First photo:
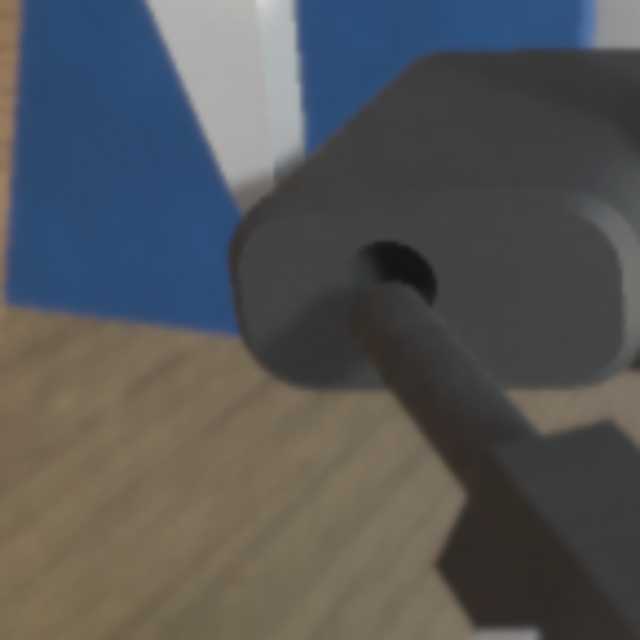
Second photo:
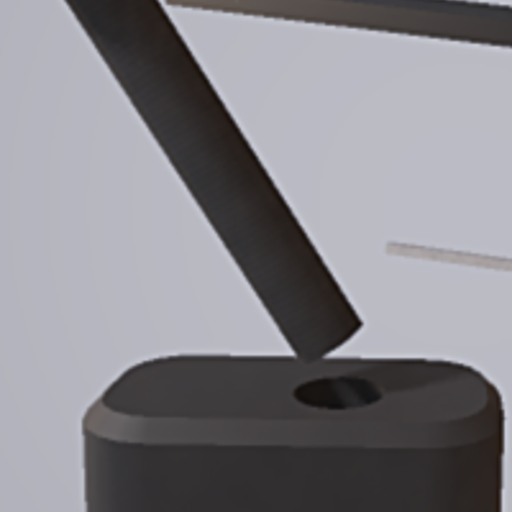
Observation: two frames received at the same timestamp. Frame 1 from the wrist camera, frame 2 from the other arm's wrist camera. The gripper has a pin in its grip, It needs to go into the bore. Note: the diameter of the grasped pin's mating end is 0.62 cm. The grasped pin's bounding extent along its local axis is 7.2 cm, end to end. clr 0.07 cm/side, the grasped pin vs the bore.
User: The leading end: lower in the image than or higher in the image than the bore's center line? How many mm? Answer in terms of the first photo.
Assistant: 1 mm lower

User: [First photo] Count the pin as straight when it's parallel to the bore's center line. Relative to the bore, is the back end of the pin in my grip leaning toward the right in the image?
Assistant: Yes

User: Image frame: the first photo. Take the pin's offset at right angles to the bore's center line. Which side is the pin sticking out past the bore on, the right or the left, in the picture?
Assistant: right

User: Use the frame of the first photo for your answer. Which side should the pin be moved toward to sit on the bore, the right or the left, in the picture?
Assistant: left

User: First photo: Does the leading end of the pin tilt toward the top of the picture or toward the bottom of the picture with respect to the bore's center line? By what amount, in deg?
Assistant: 1.3° down

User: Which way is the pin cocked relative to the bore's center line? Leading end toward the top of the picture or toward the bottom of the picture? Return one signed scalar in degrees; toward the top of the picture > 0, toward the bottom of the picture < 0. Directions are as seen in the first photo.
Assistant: -1.3

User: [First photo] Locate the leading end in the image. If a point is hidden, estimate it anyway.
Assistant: (387, 319)

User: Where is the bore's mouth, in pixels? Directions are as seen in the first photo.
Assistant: (390, 283)

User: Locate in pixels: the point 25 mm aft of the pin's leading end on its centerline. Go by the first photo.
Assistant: (483, 438)

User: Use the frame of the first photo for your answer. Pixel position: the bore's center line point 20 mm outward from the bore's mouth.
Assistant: (305, 392)

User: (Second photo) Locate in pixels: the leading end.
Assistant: (331, 342)

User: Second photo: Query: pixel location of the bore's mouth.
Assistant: (339, 392)

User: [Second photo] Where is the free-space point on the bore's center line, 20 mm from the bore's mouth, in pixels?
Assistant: (340, 156)

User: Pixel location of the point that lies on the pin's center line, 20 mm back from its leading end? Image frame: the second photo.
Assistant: (202, 141)

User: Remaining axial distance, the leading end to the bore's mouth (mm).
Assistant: 4 mm

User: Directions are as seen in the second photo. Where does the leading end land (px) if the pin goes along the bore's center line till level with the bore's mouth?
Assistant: (331, 386)

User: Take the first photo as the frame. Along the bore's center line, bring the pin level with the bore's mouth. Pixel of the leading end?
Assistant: (401, 299)
